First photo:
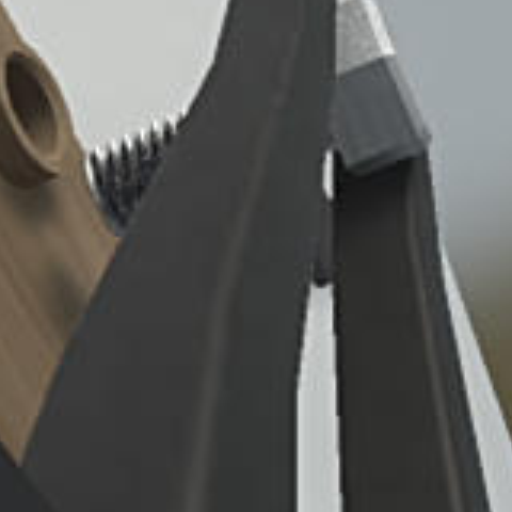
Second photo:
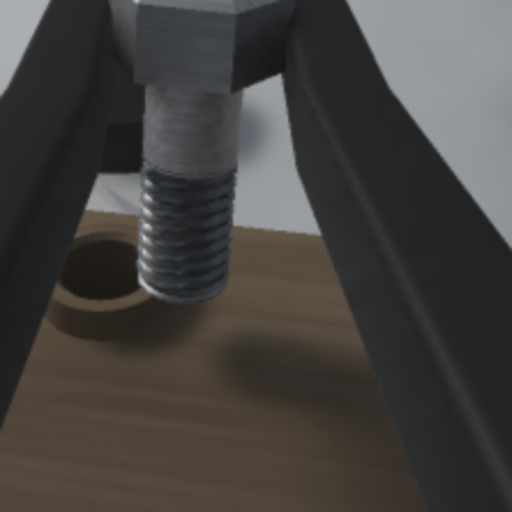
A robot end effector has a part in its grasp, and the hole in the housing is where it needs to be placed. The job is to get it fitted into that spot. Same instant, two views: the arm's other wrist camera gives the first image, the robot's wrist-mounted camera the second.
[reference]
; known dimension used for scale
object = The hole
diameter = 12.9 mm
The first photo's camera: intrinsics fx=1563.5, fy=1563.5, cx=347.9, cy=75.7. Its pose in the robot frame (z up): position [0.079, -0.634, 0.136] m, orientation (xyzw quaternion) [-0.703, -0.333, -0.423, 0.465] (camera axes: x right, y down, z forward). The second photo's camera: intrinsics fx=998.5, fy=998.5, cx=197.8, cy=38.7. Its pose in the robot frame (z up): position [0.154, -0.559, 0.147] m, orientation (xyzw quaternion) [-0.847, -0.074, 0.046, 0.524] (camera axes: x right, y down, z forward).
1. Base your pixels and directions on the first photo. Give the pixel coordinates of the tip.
[102, 195]
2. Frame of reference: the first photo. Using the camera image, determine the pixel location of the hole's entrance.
[36, 105]
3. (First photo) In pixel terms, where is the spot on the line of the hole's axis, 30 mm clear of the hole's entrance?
[249, 14]
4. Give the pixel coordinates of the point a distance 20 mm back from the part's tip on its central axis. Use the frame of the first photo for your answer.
[250, 133]
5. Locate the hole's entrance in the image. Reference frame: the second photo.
[104, 264]
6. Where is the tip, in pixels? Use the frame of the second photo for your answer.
[182, 279]
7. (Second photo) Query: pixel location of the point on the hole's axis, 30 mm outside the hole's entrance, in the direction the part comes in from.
[94, 72]
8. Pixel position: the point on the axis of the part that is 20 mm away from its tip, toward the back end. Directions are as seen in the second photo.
[191, 137]
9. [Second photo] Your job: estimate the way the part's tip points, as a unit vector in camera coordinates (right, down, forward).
[-0.06, 0.94, 0.33]
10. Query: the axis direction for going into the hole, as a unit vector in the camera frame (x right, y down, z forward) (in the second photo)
[0.00, 0.89, 0.45]
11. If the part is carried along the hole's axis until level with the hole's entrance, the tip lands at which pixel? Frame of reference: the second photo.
[182, 307]
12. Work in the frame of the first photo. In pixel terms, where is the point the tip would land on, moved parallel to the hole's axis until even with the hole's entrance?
[70, 208]
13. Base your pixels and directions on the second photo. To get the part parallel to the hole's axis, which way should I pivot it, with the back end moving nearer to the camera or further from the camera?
nearer
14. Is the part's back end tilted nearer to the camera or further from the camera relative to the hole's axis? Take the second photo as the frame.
further
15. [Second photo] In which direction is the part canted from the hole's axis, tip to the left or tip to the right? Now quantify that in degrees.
4 degrees left
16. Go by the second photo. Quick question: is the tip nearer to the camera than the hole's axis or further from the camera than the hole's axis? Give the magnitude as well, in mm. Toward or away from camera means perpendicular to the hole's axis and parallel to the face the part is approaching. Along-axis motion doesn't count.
9.4 mm nearer
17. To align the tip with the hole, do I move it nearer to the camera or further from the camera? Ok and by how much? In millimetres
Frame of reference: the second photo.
9.4 mm further
